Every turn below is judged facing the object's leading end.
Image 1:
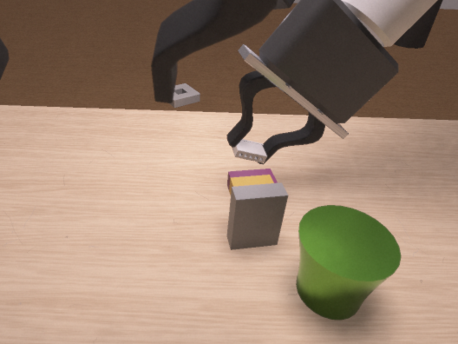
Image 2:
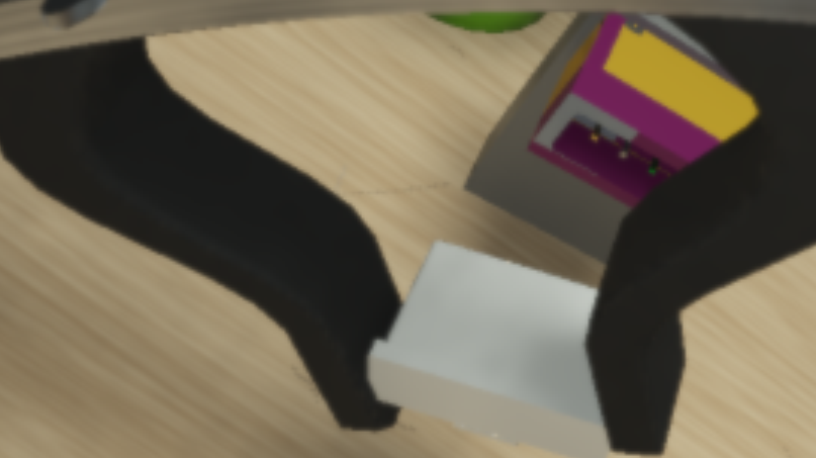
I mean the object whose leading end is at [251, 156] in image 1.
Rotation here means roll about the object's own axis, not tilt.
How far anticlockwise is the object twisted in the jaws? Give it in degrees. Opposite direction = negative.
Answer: 20

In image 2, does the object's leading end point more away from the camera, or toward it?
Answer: Away
